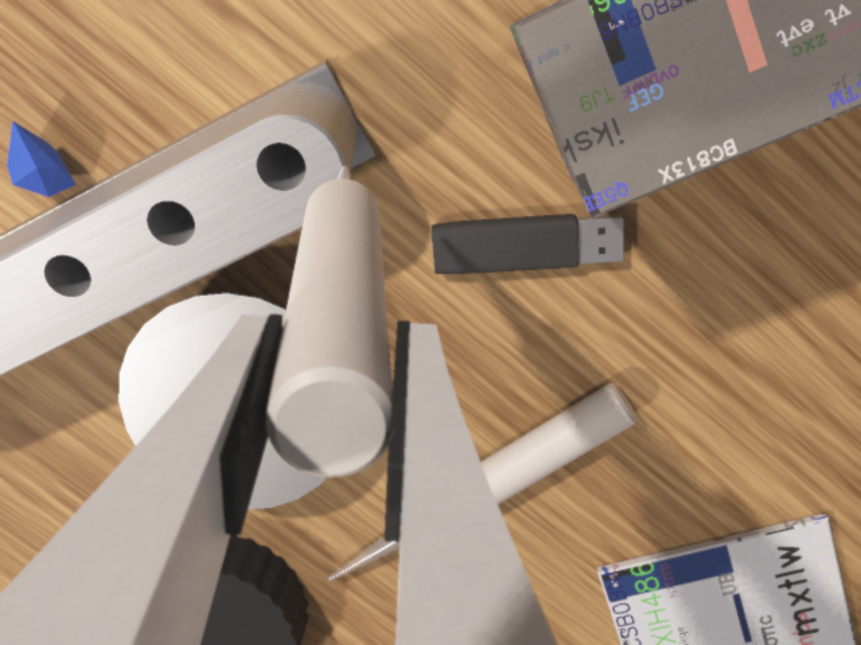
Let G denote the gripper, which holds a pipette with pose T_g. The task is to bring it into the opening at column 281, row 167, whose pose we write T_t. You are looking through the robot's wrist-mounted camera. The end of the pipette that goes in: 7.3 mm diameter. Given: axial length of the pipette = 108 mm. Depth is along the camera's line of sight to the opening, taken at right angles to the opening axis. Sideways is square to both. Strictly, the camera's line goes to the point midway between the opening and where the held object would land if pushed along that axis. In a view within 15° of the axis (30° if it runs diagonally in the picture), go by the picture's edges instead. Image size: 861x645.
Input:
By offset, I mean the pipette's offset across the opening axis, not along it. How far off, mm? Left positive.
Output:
-13.1 mm
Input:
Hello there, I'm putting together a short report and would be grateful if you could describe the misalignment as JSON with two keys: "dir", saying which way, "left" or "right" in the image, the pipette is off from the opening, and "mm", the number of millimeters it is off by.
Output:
{"dir": "right", "mm": 13.1}
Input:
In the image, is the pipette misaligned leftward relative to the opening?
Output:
No
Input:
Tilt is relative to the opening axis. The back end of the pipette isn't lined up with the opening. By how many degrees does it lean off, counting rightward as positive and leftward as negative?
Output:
+2°
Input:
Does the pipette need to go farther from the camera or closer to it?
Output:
Farther from the camera, by 9.0 mm.
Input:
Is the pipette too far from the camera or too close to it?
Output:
Too close to the camera, by 9.0 mm.
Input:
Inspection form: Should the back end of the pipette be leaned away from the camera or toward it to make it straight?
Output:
The back end should be leaned 5° away from the camera.
